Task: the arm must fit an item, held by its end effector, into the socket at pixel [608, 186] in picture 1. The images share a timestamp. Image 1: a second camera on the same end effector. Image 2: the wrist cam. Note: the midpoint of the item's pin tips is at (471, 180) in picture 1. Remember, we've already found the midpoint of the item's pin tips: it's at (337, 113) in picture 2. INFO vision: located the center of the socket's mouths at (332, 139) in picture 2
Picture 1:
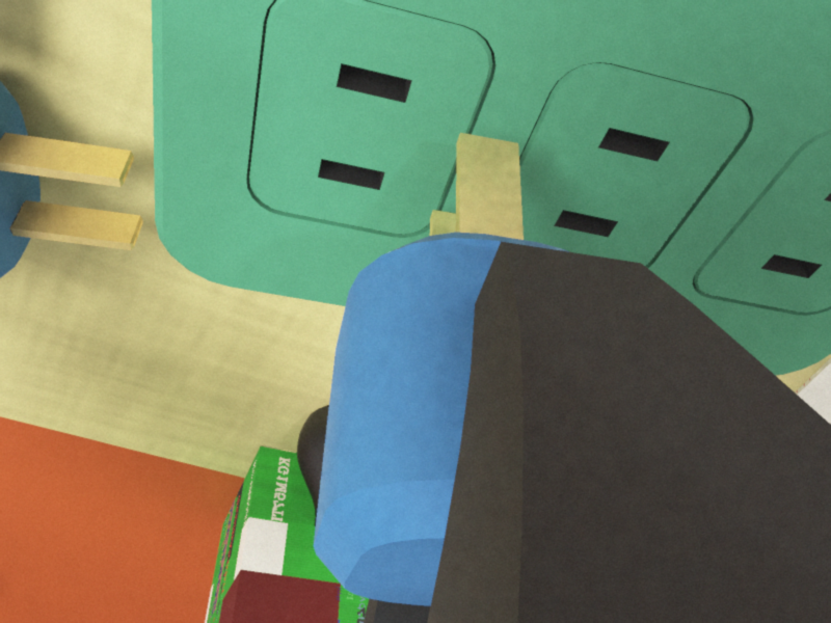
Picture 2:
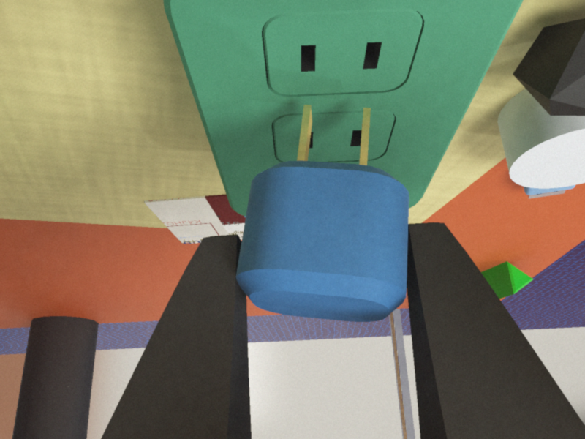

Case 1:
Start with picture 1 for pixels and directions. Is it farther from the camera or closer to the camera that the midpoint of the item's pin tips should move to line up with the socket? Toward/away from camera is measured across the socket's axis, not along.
farther

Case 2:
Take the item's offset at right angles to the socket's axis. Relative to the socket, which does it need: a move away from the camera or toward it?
away

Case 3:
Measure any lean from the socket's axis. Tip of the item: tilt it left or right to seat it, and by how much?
Left by 4°

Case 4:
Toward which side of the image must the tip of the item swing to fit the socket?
Left

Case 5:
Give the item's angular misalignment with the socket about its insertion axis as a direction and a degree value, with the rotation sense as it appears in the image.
anticlockwise 3 deg

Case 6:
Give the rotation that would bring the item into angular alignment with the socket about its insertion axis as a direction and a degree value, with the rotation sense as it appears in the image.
clockwise 3 deg

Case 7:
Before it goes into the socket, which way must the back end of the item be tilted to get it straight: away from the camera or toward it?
The back end must be tilted 7° toward the camera.

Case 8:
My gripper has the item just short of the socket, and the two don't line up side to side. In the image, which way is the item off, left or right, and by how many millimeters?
Left, 15 mm

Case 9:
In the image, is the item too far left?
Yes

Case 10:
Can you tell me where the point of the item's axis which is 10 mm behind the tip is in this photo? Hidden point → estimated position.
(471, 251)

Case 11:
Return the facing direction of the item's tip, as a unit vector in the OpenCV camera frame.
[0.04, -0.85, 0.53]

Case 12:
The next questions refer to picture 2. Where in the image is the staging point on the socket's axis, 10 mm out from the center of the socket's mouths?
(334, 174)

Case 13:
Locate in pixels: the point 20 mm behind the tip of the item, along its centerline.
(329, 195)

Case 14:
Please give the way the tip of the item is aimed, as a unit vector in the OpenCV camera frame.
[0.11, -0.92, 0.38]

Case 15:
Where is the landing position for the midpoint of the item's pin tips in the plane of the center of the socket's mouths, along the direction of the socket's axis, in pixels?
(335, 96)

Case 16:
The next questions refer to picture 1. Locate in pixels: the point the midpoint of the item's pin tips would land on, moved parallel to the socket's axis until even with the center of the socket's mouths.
(469, 156)
